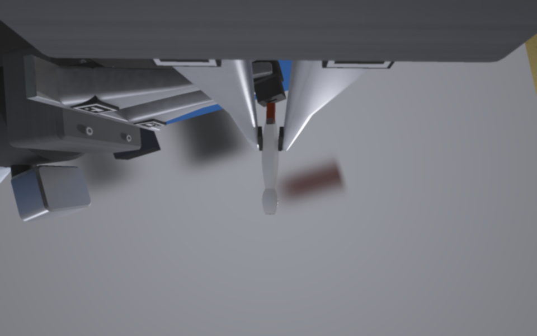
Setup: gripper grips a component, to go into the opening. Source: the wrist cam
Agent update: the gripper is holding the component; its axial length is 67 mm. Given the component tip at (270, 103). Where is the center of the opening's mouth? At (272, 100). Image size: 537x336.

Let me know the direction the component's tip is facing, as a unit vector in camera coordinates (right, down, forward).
[0.01, -1.00, 0.07]
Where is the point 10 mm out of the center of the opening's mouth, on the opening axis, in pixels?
(276, 116)
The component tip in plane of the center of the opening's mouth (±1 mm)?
yes
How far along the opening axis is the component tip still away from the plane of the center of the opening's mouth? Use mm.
1 mm
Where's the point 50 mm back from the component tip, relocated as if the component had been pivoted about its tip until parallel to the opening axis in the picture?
(292, 183)
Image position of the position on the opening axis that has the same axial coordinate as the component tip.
(272, 102)
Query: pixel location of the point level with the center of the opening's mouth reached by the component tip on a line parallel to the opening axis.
(270, 102)
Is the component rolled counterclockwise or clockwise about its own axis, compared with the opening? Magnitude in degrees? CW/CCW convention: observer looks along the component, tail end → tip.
Hard to tell from this view: probably between 31 deg clockwise and 24 deg counterclockwise. I'd look again from closer, or from another side.
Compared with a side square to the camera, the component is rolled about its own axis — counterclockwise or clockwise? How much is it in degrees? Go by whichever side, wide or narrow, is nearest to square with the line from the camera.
Hard to tell from this view: probably between 13 deg counterclockwise and 69 deg counterclockwise. A closer look or another angle would help.
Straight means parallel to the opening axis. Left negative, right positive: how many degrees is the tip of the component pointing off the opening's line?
15°
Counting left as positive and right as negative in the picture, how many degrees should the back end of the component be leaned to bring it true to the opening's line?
-15°
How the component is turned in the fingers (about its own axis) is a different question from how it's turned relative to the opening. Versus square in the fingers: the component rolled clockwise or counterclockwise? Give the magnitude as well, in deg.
Can't tell exactly from this view: somewhere between 16 deg clockwise and 40 deg counterclockwise. I'd look again from closer, or from another side.
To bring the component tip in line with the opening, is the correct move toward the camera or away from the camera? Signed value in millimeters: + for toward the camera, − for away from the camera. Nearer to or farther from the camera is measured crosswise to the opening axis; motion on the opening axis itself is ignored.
1
